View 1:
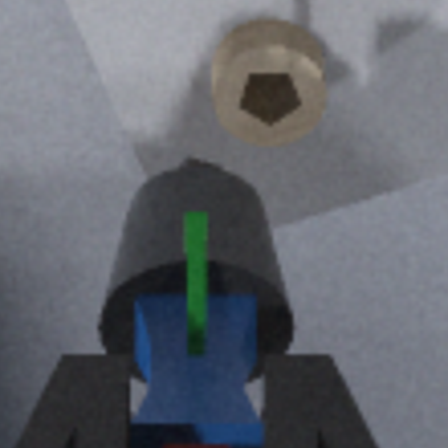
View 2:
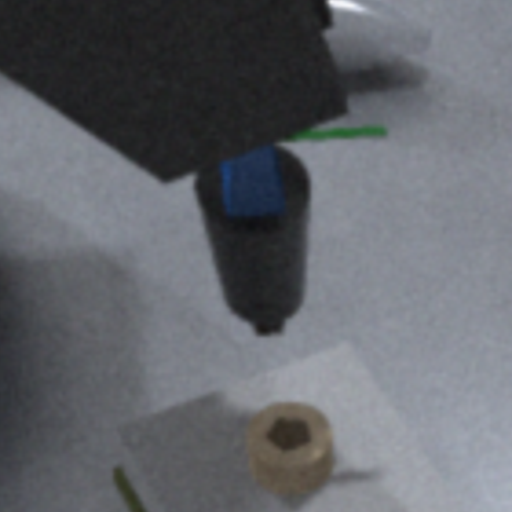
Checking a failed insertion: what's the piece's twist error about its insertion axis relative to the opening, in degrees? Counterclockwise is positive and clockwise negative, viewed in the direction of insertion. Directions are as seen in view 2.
-20°
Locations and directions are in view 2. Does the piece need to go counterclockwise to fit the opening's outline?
Yes
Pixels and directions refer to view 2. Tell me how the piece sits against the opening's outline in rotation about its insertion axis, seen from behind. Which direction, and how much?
Clockwise, 20 degrees
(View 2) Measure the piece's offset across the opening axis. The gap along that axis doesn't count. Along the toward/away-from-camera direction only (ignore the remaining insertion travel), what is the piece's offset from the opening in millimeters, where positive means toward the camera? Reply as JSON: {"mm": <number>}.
{"mm": -5.7}
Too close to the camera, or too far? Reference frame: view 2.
Too far.
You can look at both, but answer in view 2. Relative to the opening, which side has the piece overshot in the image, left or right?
Left
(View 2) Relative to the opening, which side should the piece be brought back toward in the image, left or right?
Right
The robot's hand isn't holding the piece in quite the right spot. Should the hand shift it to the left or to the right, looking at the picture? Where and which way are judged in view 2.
It should shift it to the right.
